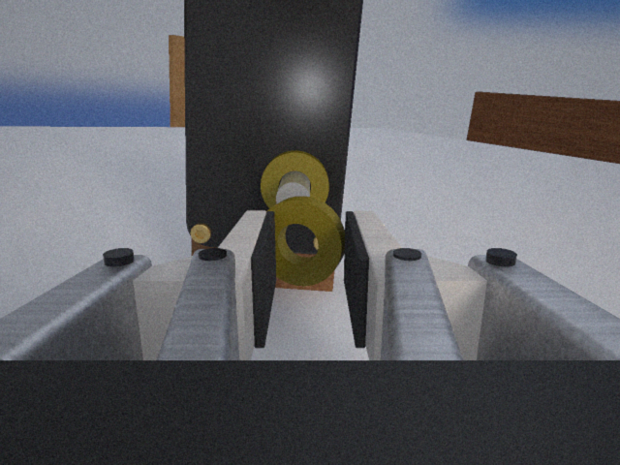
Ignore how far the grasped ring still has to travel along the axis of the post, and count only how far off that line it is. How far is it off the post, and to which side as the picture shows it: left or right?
4 mm to the right

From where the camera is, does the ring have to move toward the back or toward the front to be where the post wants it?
front

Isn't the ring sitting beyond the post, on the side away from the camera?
Yes

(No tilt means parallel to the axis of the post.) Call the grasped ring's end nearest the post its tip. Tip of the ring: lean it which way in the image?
Left
